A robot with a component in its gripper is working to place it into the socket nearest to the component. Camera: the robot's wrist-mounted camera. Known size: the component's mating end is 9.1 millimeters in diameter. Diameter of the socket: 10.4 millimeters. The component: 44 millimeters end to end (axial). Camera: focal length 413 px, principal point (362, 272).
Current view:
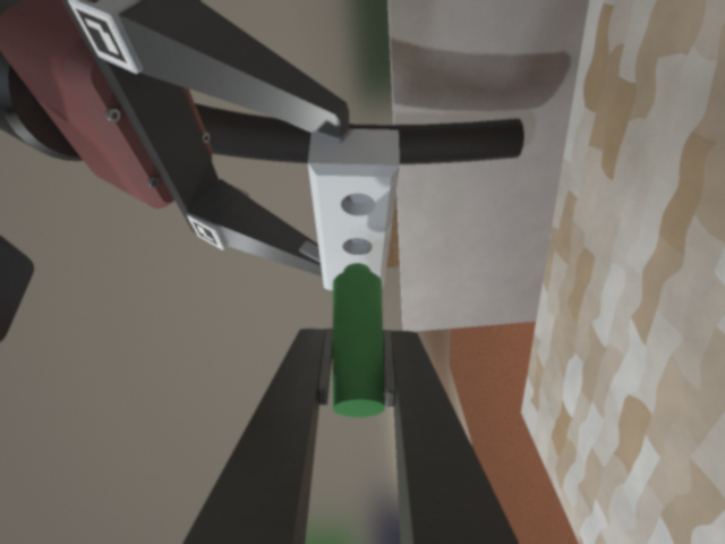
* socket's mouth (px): (357, 246)
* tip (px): (357, 271)
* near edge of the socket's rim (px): (357, 238)
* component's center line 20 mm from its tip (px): (357, 326)
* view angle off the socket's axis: 56°
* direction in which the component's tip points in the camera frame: [-0.02, -0.80, 0.60]
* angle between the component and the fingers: 21°
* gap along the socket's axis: 11.5 mm
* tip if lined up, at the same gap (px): (356, 276)
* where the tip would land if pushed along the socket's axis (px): (357, 241)
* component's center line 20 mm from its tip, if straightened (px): (355, 329)
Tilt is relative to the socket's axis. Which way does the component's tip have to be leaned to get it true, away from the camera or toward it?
Toward
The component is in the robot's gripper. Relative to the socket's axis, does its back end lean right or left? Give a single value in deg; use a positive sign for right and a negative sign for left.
+2
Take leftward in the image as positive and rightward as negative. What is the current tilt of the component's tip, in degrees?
2°
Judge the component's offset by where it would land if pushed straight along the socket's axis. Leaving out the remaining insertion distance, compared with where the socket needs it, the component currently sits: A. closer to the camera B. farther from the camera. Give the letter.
A
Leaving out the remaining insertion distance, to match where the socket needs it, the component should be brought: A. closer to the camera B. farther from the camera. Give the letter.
B
